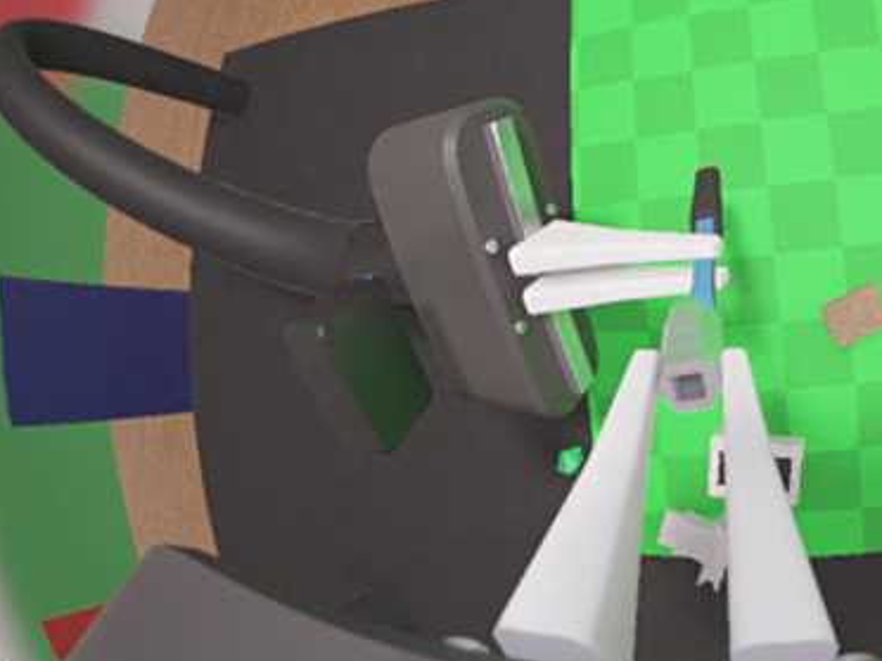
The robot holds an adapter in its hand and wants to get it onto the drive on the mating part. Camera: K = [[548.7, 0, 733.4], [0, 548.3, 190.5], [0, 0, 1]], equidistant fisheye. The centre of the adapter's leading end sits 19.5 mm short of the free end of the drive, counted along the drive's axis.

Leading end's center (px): [693, 323]
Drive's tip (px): [702, 305]
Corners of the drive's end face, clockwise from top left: [689, 297], [711, 293], [715, 313], [694, 317]
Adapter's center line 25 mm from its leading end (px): [688, 383]
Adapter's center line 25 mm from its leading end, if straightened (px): [688, 383]
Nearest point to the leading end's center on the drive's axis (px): [701, 342]
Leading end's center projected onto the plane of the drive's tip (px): [695, 288]
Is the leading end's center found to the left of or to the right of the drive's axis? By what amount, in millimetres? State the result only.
Left, 2.2 mm
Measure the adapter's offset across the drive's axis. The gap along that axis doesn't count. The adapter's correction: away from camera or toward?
Away from the camera.
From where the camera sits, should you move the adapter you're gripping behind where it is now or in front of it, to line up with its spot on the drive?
Behind
